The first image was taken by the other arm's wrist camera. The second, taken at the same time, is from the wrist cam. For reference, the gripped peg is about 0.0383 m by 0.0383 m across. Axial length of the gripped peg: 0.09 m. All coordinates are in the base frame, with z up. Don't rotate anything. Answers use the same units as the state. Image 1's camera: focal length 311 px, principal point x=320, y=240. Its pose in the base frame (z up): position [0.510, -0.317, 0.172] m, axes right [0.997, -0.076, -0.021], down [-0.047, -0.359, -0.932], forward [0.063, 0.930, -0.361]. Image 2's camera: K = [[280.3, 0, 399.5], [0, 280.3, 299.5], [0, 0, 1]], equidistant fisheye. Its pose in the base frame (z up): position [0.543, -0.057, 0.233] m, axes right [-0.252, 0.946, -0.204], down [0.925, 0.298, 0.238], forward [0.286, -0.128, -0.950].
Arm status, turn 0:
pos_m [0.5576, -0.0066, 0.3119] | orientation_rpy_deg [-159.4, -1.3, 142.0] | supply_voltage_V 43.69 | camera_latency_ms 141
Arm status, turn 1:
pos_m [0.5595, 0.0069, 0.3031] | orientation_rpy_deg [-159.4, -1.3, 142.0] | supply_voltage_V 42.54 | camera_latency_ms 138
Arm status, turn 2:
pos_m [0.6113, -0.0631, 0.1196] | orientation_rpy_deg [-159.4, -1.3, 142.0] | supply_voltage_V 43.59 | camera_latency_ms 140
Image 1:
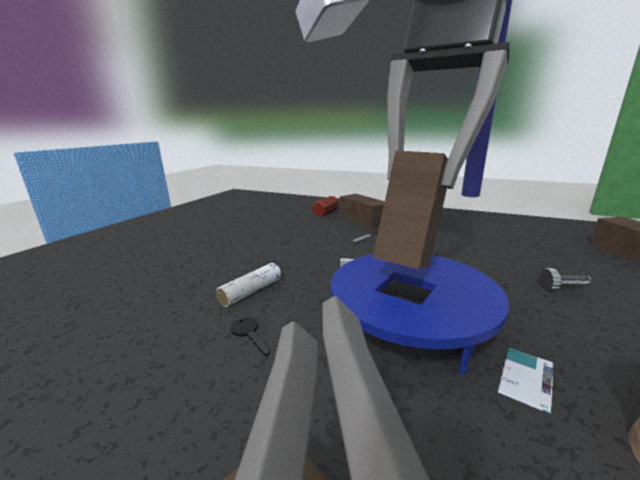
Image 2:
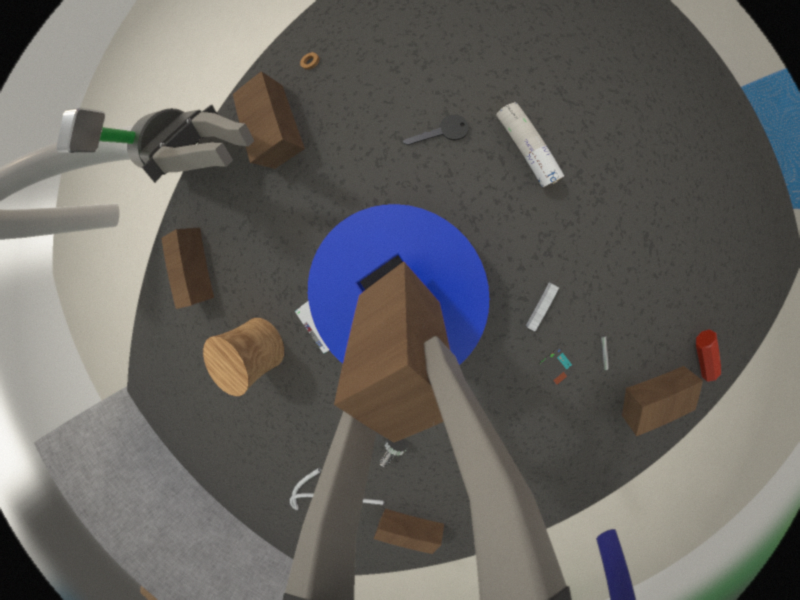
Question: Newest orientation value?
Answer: [-159.4, -1.3, 142.0]
